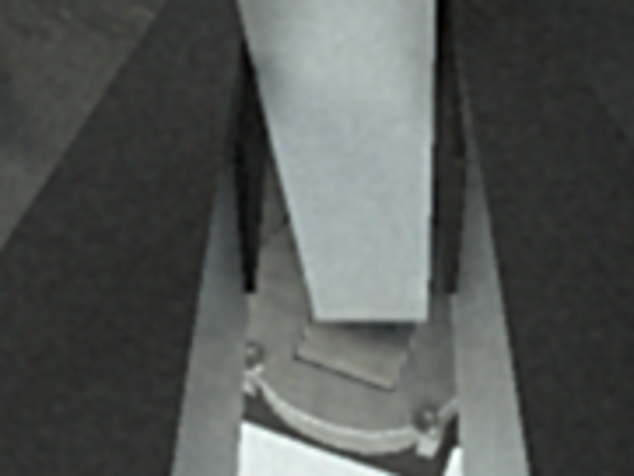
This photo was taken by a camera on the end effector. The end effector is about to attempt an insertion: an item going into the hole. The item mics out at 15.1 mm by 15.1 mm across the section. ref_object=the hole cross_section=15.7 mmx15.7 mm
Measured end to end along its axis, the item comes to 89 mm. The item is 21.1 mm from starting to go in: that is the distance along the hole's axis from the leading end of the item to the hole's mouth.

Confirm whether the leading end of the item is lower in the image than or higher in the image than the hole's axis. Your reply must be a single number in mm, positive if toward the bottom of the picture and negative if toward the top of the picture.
-3.8
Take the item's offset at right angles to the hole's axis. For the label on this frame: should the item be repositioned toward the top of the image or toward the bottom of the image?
Bottom
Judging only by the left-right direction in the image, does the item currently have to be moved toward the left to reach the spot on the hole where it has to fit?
Yes
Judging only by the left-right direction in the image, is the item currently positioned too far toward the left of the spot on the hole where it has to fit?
No
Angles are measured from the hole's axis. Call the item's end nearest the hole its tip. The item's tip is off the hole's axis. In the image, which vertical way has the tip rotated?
Down
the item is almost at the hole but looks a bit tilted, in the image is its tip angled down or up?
its tip is angled down.
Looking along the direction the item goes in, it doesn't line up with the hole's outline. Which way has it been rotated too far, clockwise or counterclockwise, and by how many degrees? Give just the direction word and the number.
counterclockwise 20
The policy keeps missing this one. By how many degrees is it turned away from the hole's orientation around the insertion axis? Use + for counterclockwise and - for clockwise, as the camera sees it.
20°
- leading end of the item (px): [371, 269]
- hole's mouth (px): [361, 326]
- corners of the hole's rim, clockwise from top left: [331, 264], [425, 296], [391, 389], [295, 355]
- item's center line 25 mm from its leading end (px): [365, 202]
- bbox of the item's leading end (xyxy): [317, 218, 427, 321]
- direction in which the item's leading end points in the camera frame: [0.05, 0.56, 0.83]
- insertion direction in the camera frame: [0.01, 0.49, 0.87]
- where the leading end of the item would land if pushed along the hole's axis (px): [371, 302]
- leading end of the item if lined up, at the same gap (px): [360, 295]
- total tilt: 5°
